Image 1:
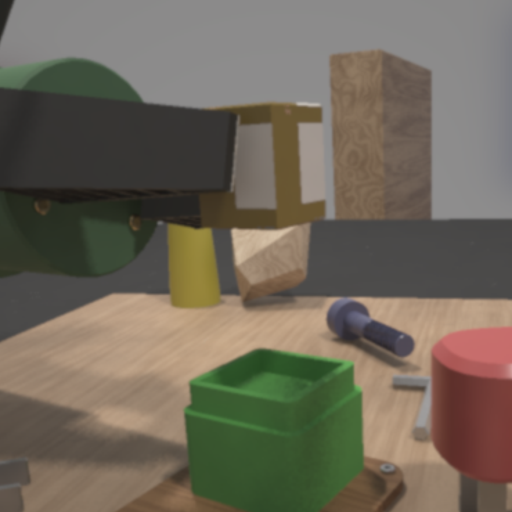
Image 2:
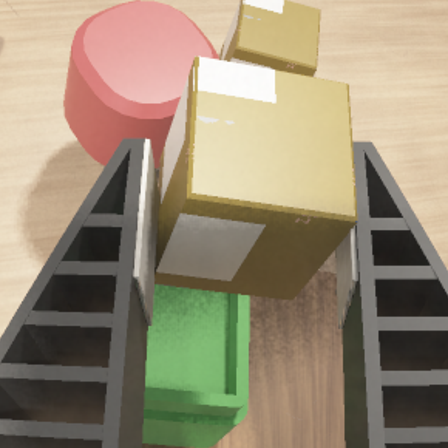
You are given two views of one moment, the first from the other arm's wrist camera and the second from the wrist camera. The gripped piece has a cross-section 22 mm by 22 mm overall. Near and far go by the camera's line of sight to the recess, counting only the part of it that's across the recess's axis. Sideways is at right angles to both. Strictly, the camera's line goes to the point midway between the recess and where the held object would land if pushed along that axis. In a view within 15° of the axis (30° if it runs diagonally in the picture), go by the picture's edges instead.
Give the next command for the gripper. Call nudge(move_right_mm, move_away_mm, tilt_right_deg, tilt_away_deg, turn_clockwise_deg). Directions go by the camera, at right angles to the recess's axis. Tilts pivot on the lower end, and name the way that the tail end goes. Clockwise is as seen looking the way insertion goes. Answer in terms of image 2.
nudge(-0.8, -1.8, 0, 0, 0)
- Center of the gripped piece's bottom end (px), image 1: [265, 223]
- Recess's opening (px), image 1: [273, 372]
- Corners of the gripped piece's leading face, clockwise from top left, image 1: [204, 228], [255, 218], [323, 219], [276, 230]
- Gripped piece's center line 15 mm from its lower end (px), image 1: [261, 161]
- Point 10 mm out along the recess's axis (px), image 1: [271, 335]
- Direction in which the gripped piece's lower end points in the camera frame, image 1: [0.05, 0.97, 0.24]
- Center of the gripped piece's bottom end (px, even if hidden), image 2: [224, 229]
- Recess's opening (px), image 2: [169, 321]
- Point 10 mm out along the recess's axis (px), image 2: [179, 303]
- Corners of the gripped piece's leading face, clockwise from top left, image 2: [162, 163], [286, 181], [288, 298], [154, 282]
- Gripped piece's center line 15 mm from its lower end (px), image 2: [249, 182]
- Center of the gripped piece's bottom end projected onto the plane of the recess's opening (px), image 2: [177, 316]
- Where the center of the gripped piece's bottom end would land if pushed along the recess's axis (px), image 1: [274, 374]
